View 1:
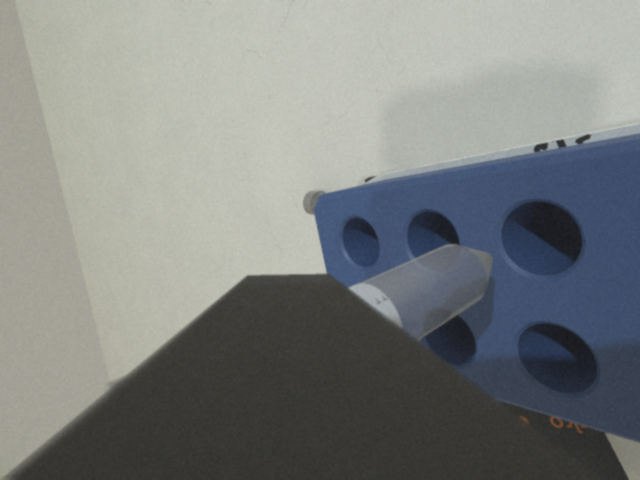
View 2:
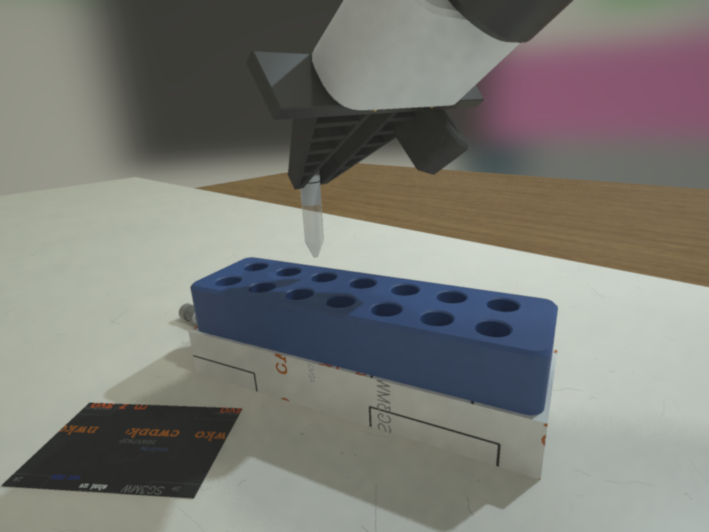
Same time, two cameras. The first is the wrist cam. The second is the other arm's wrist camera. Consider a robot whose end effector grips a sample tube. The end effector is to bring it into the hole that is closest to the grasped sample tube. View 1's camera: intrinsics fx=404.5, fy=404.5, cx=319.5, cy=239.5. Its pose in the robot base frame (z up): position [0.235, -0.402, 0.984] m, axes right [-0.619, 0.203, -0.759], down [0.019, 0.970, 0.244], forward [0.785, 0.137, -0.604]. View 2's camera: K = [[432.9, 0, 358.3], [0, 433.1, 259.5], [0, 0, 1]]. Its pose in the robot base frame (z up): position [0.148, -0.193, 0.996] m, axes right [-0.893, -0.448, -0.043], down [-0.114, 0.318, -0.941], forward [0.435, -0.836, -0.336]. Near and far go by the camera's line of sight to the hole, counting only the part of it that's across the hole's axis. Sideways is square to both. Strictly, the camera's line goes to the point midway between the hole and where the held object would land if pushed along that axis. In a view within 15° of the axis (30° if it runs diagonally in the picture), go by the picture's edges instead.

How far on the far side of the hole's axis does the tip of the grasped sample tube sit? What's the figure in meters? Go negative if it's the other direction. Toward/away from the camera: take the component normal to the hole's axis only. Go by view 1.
0.004
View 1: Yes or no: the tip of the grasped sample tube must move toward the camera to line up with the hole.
yes
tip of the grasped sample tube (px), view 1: (485, 259)
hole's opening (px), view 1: (537, 240)
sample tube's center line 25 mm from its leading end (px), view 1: (395, 308)
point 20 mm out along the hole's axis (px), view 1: (481, 271)
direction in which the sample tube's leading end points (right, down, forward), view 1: [0.76, -0.25, 0.61]
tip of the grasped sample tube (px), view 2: (315, 256)
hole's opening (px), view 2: (323, 276)
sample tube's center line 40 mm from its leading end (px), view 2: (310, 184)
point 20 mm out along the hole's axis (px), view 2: (321, 242)
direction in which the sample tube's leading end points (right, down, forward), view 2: [0.04, 0.94, 0.34]
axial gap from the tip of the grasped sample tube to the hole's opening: 0.012 m
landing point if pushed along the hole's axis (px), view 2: (317, 276)
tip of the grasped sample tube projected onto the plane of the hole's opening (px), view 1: (516, 243)
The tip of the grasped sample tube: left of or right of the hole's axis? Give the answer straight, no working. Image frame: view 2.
left
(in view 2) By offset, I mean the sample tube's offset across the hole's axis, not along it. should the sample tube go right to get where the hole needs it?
yes
